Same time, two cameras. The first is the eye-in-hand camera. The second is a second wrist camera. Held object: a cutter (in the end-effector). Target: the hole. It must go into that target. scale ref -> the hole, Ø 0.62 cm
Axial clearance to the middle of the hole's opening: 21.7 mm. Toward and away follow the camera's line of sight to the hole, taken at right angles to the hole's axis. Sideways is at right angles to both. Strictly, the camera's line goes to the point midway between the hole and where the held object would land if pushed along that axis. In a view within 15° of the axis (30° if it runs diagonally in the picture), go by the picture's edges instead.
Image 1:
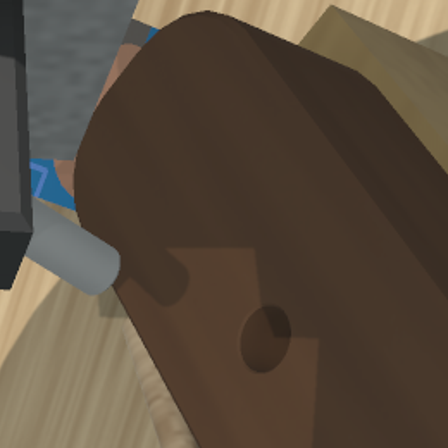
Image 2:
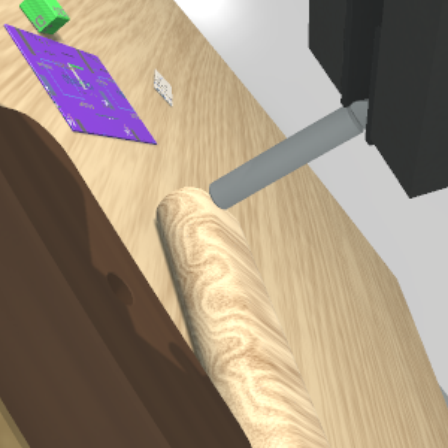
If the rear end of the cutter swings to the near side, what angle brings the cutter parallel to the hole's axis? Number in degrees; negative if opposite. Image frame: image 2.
-9.8

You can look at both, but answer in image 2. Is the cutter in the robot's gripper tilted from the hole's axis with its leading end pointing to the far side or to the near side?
far side

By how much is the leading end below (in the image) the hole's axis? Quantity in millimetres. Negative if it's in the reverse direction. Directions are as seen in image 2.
-2.3

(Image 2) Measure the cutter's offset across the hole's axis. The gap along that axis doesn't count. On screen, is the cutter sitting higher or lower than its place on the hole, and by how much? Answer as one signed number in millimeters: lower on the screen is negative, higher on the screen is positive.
+2.3 mm

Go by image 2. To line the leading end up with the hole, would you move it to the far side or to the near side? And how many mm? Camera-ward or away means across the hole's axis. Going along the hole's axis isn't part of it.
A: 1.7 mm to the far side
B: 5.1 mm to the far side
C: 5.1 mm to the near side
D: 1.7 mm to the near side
A

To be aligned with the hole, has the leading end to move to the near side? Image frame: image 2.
no

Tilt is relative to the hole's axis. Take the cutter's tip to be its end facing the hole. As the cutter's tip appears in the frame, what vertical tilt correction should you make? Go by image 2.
Tip tilted down

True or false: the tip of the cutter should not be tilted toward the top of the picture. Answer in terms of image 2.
True
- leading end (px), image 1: (104, 273)
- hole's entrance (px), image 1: (263, 338)
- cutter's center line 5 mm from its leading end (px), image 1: (61, 247)
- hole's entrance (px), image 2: (121, 288)
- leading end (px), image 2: (216, 197)
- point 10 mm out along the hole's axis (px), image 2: (168, 252)
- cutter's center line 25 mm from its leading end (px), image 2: (360, 115)
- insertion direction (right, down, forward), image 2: [-0.80, 0.54, 0.27]
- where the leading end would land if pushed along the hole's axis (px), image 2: (109, 279)
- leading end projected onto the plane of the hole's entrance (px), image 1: (286, 335)

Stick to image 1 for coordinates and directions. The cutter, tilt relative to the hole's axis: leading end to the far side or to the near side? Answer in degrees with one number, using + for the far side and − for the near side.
-2.6
